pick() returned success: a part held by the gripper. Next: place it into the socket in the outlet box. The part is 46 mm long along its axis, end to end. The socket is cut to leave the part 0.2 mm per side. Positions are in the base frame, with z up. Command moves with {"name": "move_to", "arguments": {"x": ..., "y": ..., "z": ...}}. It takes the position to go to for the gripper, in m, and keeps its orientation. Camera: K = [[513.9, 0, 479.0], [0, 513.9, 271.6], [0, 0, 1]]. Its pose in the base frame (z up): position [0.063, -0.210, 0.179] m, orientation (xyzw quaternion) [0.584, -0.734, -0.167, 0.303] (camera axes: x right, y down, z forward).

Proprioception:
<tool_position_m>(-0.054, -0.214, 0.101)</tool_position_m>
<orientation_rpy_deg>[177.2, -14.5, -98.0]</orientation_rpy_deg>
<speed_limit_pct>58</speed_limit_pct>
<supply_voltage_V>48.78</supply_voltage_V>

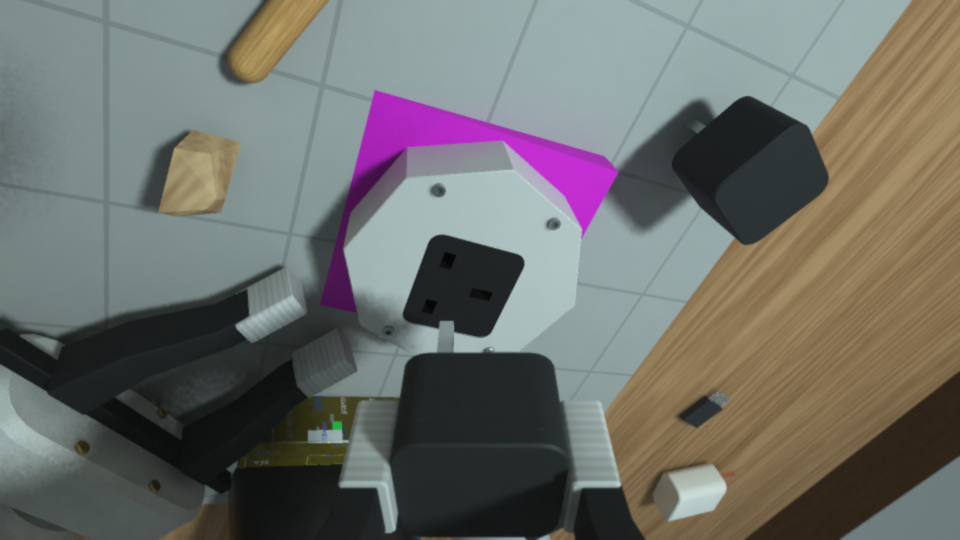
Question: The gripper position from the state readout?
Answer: (-0.054, -0.214, 0.101)

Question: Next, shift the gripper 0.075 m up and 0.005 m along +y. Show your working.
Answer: Now at (-0.054, -0.214, 0.101)
Move by (0.000, 0.005, 0.075)
x: -0.054 + 0.000 = -0.054
y: -0.214 + 0.005 = -0.209
z: 0.101 + 0.075 = 0.176
=> {"name": "move_to", "arguments": {"x": -0.054, "y": -0.209, "z": 0.176}}
